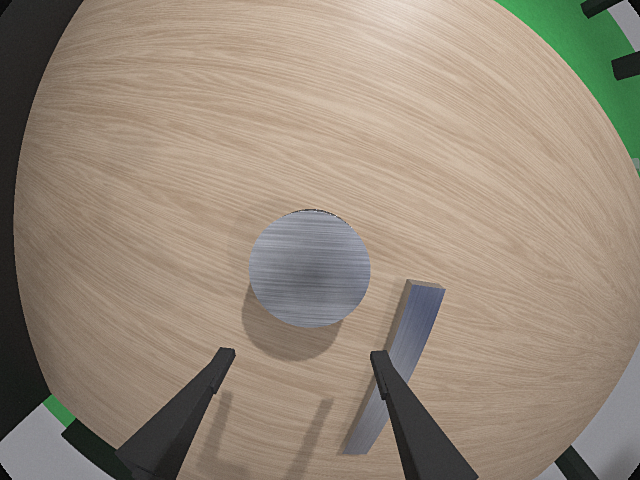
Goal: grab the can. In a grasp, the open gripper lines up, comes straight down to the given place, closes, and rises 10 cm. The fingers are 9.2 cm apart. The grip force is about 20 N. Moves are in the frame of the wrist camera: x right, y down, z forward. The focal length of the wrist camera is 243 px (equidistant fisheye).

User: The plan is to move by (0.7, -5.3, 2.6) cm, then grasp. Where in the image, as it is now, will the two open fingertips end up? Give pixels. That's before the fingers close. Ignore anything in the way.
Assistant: (250, 273) and (375, 272)

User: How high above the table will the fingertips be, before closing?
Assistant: 2.6 cm

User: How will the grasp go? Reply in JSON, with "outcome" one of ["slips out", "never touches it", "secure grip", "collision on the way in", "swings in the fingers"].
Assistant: {"outcome": "secure grip"}
